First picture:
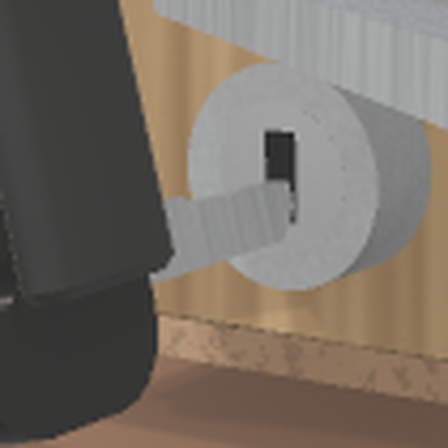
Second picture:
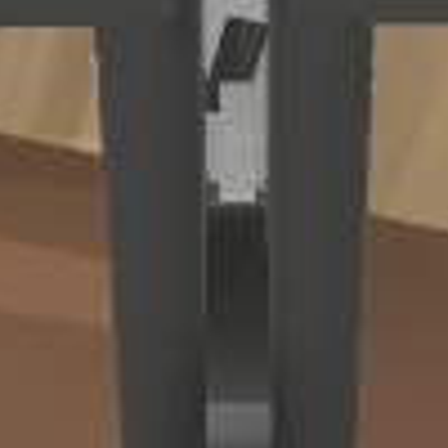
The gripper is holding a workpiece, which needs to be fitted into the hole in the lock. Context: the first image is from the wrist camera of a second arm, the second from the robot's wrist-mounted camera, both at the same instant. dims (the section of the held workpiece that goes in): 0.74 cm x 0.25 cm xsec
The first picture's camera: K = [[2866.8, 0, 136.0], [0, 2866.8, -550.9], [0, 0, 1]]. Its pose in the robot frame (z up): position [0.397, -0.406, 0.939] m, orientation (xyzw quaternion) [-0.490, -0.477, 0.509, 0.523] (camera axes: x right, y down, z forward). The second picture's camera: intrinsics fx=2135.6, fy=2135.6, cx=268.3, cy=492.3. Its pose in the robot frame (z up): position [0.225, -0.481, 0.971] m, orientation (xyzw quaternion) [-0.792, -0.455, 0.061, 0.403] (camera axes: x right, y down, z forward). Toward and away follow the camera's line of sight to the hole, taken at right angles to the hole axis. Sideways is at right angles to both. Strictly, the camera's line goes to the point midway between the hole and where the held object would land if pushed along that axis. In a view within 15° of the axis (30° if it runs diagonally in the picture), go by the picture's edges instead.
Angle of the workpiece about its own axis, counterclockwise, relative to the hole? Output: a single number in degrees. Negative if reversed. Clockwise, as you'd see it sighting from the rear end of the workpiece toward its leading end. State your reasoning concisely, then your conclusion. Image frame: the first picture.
Across its leading end, its midline runs from [277, 184] to [283, 208]
Matched to the hole, that would run from [280, 183] to [280, 208]
So it's rolled about 16° counterclockwise
Answer: +16

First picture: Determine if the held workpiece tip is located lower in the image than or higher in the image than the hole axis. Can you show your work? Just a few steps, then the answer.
Leading end at [280, 196], hole at [280, 176]
Gap along the axis ≈ 1.1 mm
Pushed straight in, it lands at [286, 194]
Its miss has a component of 19.0 px toward the bottom of the picture
Scale that way ≈ 11.3 px/mm
Offset = 19.0 / 11.3 = 1.7 mm
Answer: lower
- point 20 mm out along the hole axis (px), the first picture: [158, 212]
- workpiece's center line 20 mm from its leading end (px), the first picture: [156, 234]
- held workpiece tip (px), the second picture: [237, 95]
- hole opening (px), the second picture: [234, 67]
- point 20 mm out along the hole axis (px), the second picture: [235, 236]
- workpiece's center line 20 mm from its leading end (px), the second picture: [238, 266]
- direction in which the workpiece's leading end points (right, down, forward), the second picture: [-0.01, -0.70, 0.72]
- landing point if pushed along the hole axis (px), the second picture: [237, 87]
